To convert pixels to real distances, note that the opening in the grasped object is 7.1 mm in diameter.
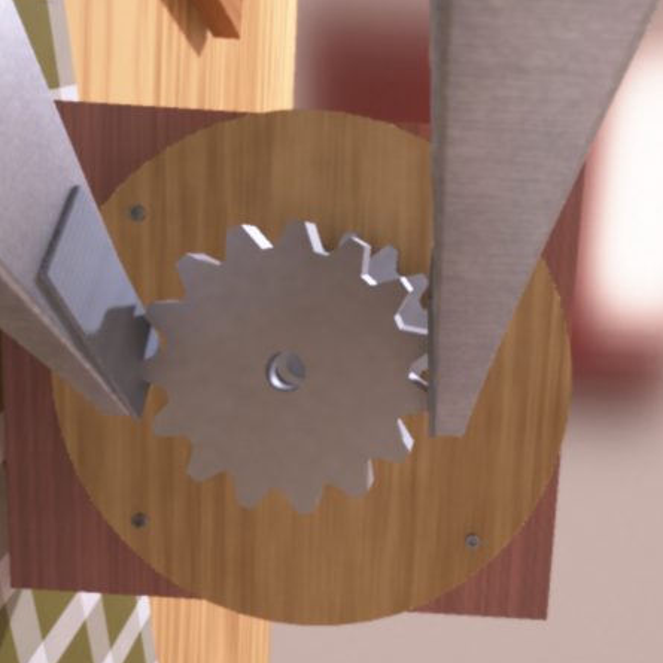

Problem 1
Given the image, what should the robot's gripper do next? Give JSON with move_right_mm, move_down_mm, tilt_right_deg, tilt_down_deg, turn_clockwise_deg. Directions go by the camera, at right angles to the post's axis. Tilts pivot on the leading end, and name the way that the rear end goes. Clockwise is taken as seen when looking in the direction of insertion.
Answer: {"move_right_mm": 0.4, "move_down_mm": -0.1, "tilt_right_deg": 0, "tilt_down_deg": 0, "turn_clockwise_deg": 0}
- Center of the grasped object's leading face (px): (296, 365)
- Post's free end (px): (301, 363)
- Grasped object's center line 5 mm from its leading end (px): (290, 368)
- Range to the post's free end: 15.8 cm
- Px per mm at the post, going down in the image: 5.3
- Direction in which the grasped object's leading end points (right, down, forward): [0.01, -0.18, 0.98]
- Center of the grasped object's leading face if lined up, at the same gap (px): (298, 365)
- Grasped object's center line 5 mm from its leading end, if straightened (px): (290, 368)
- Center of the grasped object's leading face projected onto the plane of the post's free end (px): (298, 363)
